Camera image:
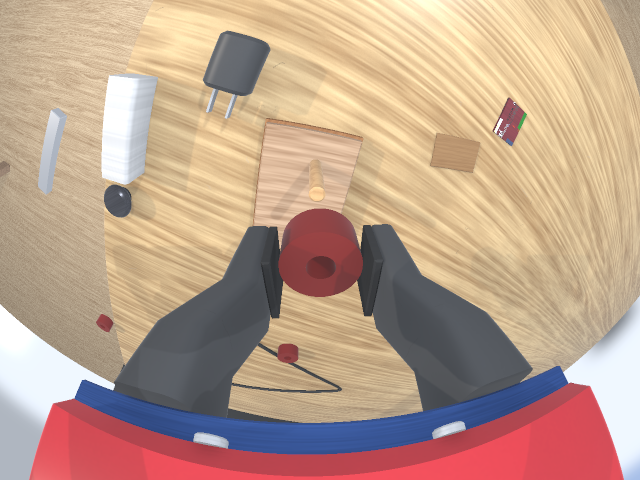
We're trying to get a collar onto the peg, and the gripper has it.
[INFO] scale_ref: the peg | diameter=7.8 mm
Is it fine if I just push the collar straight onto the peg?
Yes. It's lined up and straight, so slide it straight on.
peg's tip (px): (317, 195)
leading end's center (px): (319, 240)
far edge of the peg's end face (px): (317, 201)
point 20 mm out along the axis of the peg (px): (318, 216)
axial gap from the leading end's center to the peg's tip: 36.5 mm
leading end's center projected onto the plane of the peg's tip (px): (317, 196)
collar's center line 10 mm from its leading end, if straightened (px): (320, 259)
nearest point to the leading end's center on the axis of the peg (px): (319, 239)
